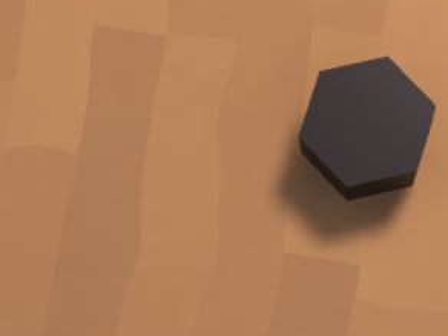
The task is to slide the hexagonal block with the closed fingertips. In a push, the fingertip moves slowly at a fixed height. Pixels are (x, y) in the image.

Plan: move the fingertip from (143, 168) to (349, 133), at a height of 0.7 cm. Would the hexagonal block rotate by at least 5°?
No
